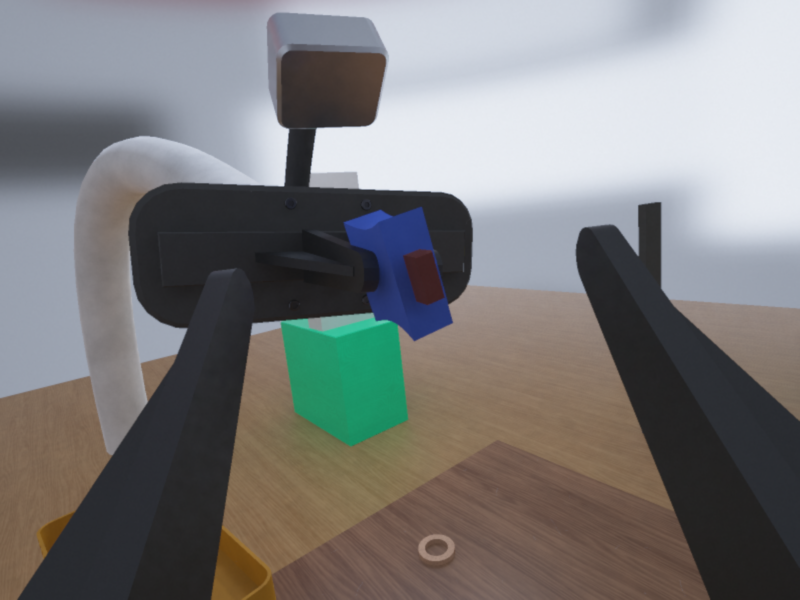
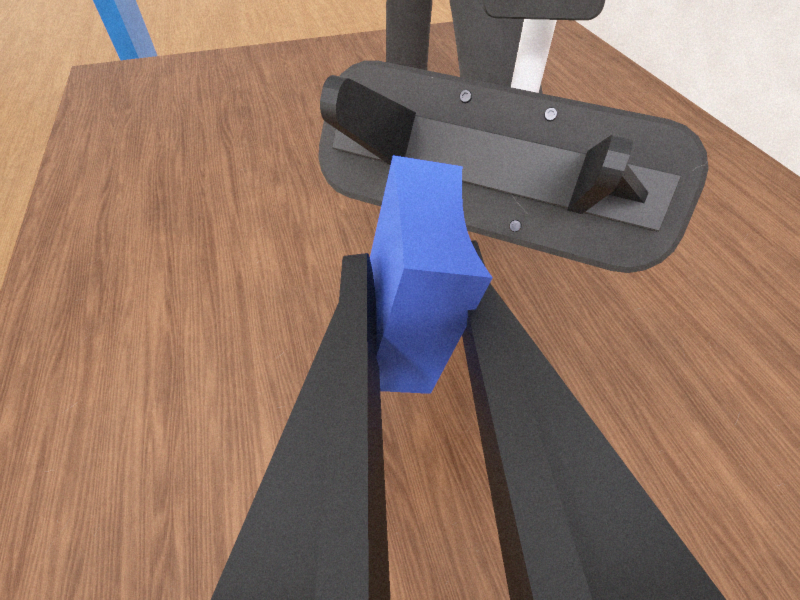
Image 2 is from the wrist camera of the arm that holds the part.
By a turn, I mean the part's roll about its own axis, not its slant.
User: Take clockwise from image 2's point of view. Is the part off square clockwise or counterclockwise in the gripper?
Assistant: clockwise

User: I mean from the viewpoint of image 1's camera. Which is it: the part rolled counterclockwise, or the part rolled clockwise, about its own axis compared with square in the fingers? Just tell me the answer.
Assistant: counterclockwise

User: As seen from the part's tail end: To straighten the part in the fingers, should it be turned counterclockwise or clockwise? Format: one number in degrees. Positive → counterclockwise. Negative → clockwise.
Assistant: 18
